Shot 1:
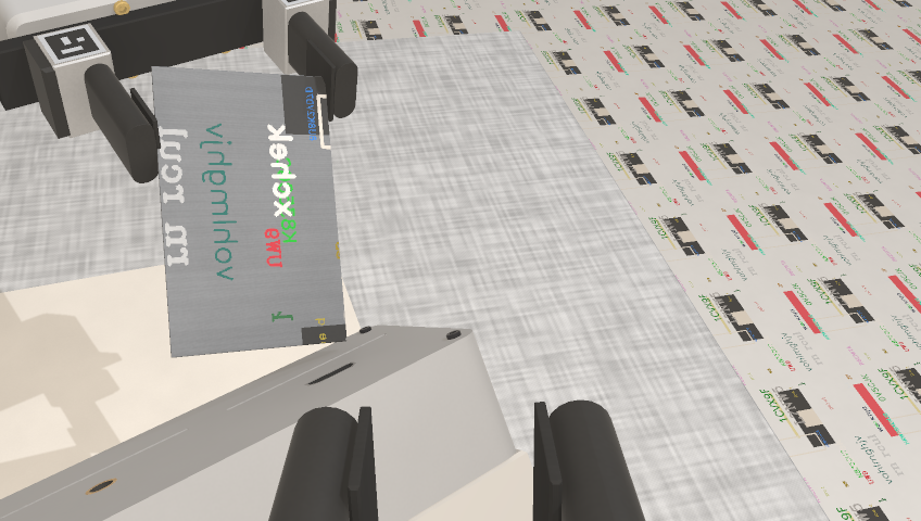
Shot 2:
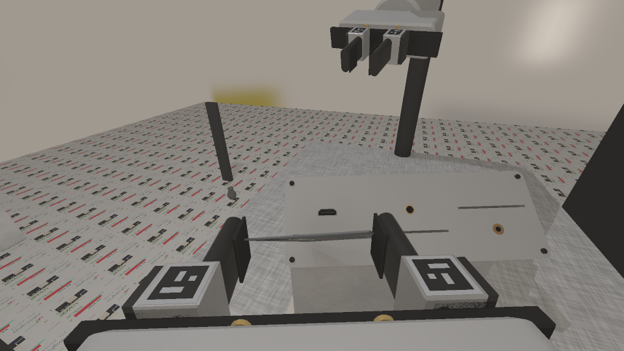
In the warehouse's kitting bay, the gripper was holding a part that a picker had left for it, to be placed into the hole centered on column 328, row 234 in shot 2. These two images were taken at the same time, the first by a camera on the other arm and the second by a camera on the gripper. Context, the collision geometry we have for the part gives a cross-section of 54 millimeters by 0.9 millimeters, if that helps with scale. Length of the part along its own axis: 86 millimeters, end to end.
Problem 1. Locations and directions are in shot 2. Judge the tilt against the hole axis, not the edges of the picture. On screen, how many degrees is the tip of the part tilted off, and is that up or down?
5°, up
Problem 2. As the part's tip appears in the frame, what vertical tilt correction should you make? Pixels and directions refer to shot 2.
Tip tilted down
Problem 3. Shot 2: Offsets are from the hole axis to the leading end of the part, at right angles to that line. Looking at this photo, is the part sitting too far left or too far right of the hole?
It's sitting too far right.
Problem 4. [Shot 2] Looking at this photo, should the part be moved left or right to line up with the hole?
It should be moved left.
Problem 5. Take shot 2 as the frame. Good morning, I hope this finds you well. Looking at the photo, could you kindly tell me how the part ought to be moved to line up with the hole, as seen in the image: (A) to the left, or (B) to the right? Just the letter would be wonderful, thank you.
A
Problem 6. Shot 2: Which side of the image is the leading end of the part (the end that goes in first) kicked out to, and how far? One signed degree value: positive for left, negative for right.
-19°
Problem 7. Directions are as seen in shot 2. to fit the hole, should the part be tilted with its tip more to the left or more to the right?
left
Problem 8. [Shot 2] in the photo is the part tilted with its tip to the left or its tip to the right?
right
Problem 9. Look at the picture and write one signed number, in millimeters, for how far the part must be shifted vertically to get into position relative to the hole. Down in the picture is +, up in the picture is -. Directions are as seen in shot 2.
-4.4 mm
